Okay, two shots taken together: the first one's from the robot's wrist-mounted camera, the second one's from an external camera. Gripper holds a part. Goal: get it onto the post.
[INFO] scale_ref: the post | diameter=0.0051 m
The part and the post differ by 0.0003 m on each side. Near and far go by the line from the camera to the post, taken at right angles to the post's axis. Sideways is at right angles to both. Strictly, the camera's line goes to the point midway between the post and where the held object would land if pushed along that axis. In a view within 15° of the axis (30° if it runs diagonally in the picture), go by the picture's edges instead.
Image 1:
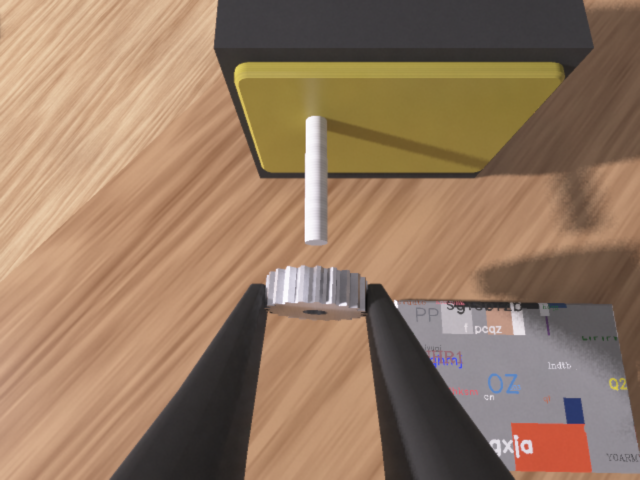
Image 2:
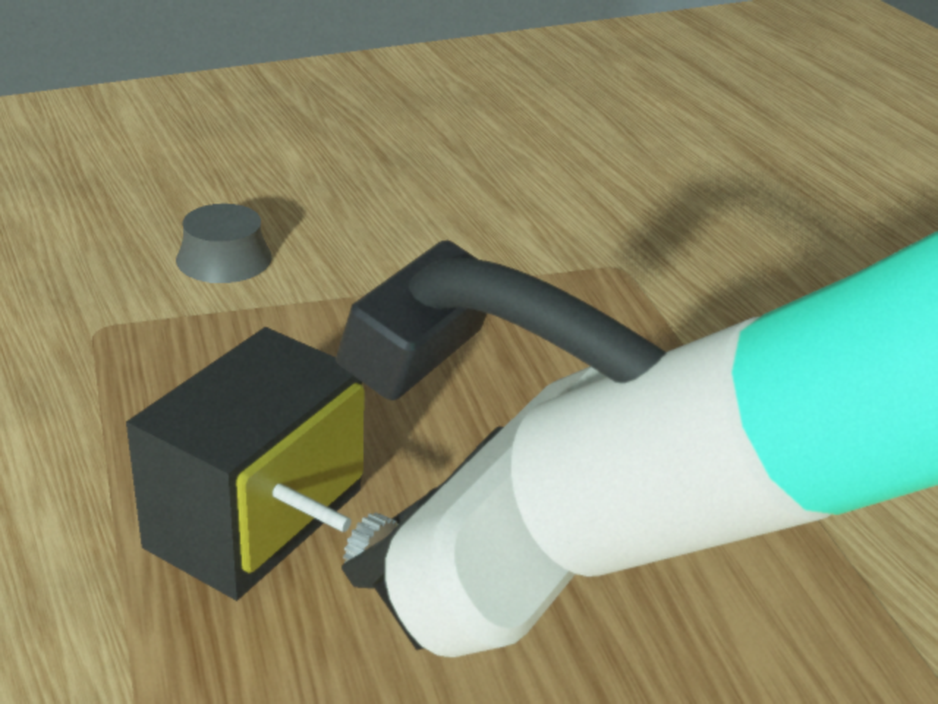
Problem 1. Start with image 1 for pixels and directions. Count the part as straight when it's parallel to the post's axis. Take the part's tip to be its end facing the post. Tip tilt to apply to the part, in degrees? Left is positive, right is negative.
+3°
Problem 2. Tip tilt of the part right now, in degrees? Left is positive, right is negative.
-3°
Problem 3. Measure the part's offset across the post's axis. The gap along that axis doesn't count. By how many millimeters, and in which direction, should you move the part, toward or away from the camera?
4.5 mm toward the camera
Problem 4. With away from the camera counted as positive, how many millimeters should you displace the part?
-4.5 mm
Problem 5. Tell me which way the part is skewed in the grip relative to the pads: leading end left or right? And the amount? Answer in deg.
3° right
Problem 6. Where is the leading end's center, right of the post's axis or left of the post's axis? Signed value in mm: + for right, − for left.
0.2
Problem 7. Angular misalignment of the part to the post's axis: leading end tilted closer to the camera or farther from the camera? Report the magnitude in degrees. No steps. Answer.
5° farther
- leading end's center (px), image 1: (317, 280)
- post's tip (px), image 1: (316, 242)
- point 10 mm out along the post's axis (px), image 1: (316, 287)
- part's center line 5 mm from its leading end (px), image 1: (315, 302)
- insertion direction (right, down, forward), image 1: [0.00, -0.96, 0.27]
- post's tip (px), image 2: (346, 525)
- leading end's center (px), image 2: (364, 543)
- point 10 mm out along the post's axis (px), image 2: (370, 537)
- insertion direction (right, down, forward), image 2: [-0.84, -0.35, 0.41]
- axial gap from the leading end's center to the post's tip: 7.6 mm
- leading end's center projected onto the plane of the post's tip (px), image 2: (347, 534)
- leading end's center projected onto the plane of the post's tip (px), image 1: (317, 247)
